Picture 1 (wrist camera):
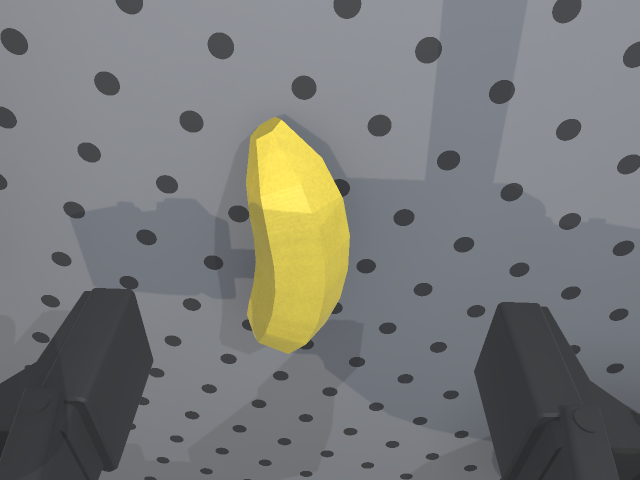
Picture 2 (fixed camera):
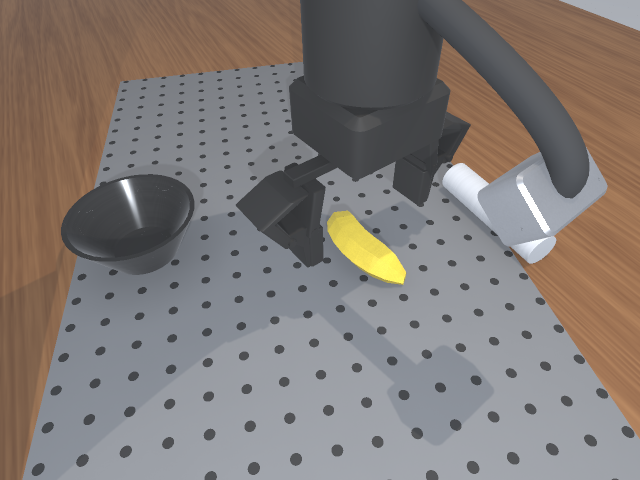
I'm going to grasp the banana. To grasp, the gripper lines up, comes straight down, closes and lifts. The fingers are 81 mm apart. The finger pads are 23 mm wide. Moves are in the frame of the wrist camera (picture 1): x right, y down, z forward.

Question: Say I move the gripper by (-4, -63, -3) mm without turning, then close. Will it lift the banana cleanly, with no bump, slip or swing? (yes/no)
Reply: no

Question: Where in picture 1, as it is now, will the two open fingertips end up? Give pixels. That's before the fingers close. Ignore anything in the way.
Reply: (123, 58) and (472, 70)

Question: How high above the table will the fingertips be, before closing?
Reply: 7 mm

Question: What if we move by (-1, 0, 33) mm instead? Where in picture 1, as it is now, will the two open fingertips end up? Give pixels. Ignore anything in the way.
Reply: (179, 308) and (446, 317)

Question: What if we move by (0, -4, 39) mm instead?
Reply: (188, 294) and (444, 303)
